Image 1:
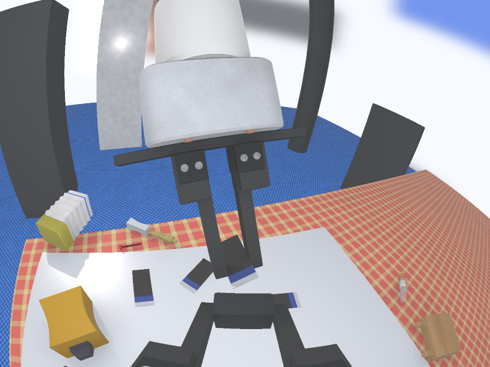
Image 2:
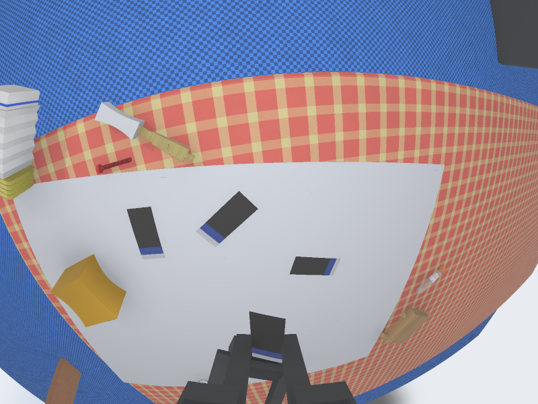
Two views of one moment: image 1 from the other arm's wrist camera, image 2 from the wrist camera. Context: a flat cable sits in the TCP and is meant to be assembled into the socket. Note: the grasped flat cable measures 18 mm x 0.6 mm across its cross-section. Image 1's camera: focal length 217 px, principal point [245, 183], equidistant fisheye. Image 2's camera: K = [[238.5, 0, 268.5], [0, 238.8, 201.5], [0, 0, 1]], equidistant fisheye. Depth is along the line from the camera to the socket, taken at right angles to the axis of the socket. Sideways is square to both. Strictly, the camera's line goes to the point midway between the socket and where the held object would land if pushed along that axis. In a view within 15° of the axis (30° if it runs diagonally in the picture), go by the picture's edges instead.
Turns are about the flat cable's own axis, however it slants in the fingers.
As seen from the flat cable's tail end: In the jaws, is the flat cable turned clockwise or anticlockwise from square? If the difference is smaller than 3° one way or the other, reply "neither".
Clockwise

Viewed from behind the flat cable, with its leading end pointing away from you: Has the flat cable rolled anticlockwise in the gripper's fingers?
No

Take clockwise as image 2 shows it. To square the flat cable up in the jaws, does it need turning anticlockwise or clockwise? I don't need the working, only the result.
Anticlockwise

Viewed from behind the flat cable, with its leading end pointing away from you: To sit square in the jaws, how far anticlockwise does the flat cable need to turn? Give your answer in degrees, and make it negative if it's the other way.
16.4

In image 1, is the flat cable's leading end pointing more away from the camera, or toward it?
Toward
